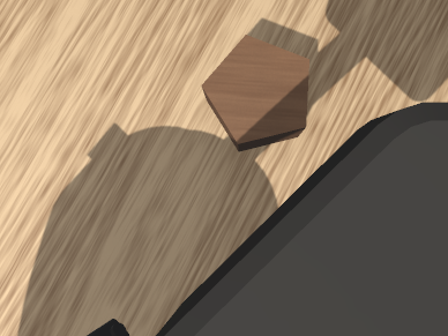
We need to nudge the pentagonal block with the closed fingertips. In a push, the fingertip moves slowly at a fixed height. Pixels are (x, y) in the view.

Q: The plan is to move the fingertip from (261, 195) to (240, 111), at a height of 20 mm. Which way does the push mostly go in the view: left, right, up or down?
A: up

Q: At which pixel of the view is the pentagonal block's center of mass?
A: (258, 97)

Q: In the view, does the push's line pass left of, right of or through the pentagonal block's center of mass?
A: Left of it

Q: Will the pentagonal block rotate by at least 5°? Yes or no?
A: Yes
